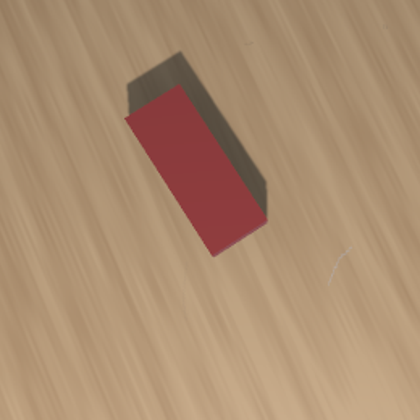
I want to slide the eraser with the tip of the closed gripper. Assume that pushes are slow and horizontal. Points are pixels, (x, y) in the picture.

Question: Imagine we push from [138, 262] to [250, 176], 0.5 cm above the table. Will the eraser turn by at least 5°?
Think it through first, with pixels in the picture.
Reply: In the picture, it goes mostly right.
The center of mass is at [196, 171].
The push's line passes below the center of mass.
Pushing right, below the center of mass, turns it counterclockwise.
Answer: Yes
